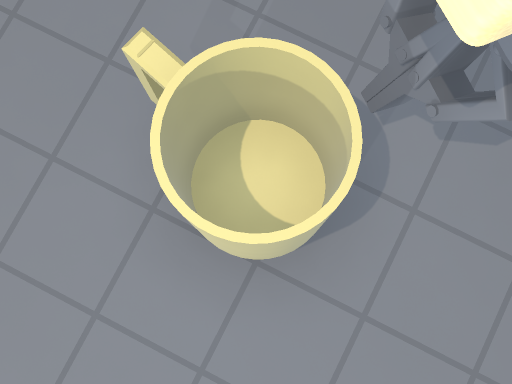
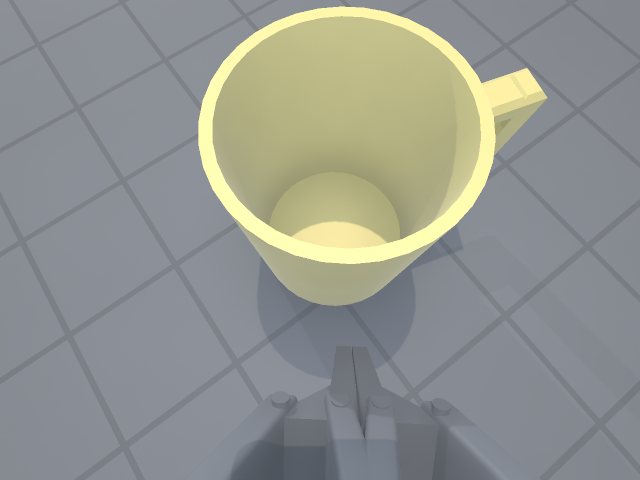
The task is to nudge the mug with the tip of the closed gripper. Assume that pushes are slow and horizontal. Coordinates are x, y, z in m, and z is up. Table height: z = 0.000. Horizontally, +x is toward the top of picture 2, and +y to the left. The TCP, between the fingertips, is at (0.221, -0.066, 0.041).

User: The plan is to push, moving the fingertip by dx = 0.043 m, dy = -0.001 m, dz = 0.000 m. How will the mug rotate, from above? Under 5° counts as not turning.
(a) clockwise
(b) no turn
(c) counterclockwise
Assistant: b

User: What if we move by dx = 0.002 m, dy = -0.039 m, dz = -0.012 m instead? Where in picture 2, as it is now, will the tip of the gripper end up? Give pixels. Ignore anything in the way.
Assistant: (448, 366)
